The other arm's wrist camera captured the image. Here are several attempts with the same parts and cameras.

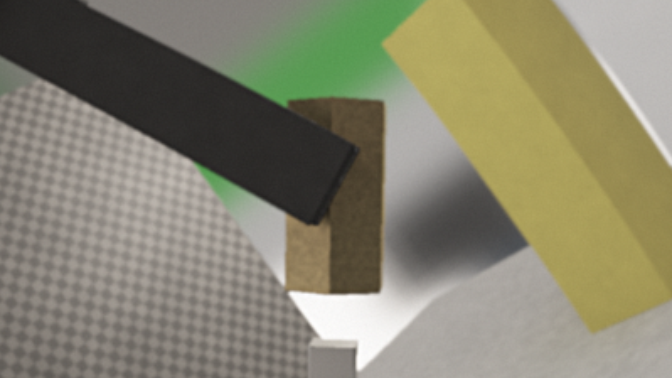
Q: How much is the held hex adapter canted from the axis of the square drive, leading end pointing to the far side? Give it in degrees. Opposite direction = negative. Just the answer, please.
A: 0

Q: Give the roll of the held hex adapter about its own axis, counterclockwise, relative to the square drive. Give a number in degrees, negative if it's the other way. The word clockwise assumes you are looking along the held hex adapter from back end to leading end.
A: 0

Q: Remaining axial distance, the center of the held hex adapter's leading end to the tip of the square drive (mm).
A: 11 mm

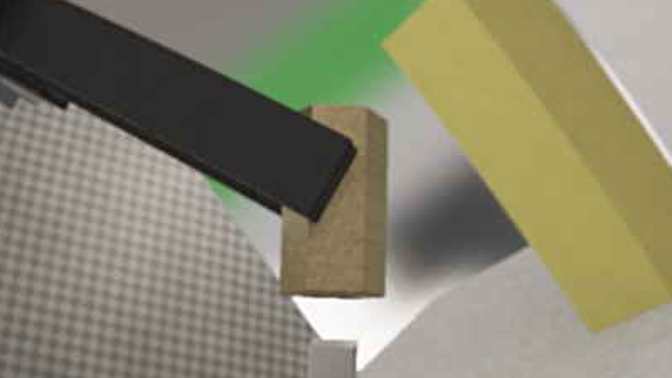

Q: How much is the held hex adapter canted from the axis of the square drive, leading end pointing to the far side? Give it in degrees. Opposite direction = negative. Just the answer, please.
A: -12

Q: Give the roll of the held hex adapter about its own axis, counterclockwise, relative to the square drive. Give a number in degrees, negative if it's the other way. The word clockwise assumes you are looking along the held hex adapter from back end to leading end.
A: -21

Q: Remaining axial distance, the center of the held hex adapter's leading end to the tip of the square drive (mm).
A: 9 mm

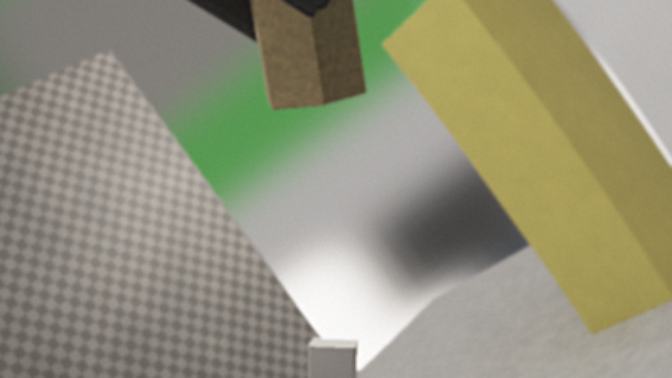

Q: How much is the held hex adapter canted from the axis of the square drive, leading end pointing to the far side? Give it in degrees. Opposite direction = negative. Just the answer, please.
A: 16

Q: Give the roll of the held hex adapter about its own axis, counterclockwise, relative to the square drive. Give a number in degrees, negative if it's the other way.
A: 15

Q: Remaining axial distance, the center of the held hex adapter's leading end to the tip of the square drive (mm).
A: 50 mm

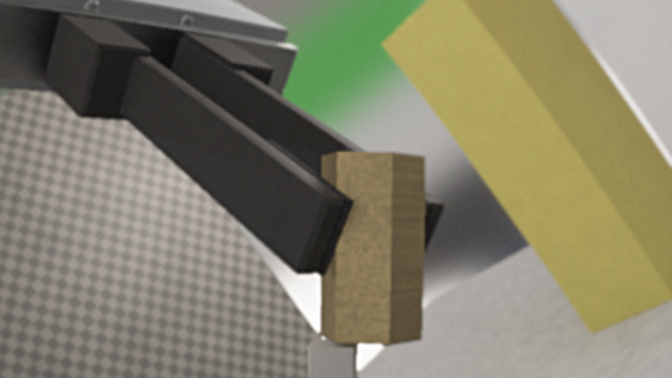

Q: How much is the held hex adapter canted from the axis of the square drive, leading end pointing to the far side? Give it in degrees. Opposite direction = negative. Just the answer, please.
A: -2

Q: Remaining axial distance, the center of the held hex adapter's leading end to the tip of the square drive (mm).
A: 1 mm

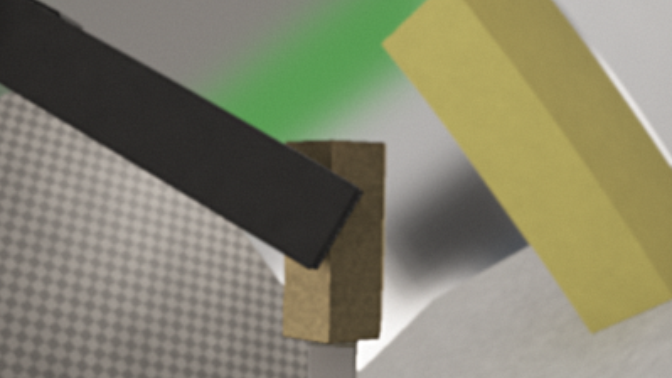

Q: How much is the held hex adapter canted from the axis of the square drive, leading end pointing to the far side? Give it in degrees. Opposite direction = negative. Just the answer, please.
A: 0

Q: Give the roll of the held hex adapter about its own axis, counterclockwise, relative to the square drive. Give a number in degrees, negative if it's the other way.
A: 1

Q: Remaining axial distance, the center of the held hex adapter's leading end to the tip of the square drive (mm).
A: 2 mm

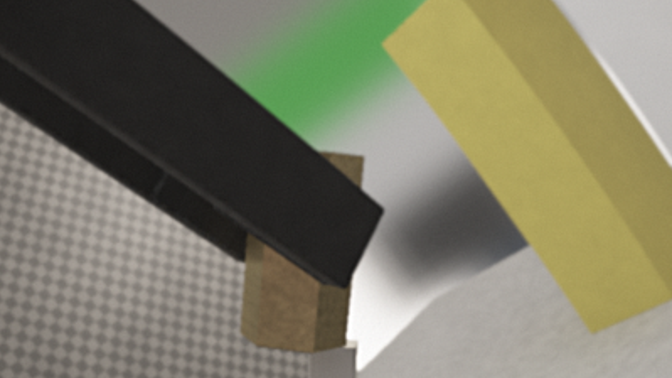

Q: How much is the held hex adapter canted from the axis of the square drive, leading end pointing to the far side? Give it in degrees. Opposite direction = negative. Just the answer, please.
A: 2

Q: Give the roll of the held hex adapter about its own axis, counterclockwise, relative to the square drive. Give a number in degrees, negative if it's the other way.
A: 30

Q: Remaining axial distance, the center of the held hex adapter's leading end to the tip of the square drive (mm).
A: 1 mm

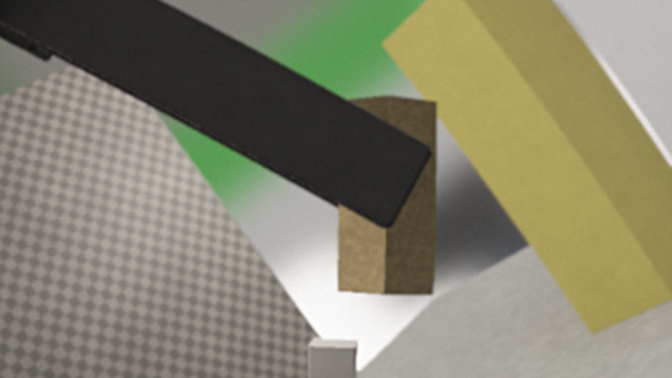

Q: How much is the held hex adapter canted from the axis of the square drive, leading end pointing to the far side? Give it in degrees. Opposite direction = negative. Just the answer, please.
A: -5

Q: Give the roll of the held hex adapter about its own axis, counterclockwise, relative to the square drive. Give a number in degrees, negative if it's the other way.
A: 1

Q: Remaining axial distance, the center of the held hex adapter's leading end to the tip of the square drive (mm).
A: 11 mm

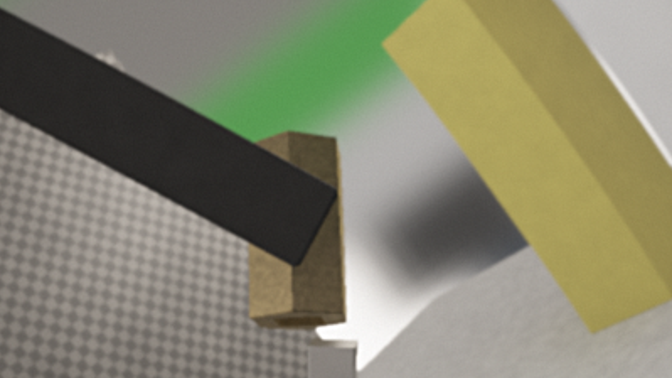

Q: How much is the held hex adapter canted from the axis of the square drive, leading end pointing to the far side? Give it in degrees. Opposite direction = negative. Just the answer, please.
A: -20

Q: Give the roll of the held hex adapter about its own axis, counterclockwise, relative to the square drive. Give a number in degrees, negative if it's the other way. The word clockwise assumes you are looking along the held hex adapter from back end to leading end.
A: 1

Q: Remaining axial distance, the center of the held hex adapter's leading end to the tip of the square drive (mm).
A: 4 mm
